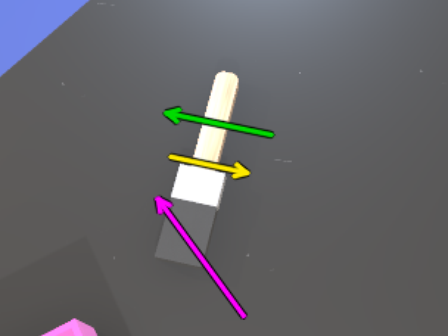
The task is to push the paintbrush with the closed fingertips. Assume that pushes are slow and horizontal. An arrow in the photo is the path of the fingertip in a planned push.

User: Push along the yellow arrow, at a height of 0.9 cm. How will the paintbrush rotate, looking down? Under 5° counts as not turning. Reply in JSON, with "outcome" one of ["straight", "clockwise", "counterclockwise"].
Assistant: {"outcome": "clockwise"}

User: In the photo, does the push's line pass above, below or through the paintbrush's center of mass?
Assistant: Above it

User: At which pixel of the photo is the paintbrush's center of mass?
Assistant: (202, 176)

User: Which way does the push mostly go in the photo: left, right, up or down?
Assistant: right

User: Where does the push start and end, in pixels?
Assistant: From (170, 156) to (246, 172)
